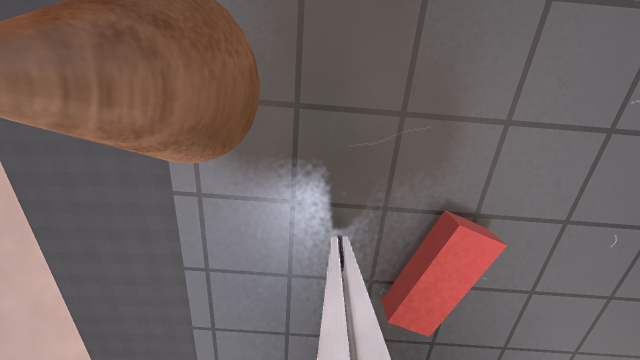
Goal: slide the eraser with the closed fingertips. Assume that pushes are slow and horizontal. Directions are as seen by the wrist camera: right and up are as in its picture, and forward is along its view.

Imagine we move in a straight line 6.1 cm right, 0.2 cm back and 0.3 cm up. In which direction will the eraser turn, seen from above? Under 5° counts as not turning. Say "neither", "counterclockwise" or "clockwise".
clockwise

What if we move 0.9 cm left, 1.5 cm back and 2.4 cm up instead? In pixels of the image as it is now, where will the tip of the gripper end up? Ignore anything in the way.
[319, 187]

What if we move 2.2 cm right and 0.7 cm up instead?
[389, 224]
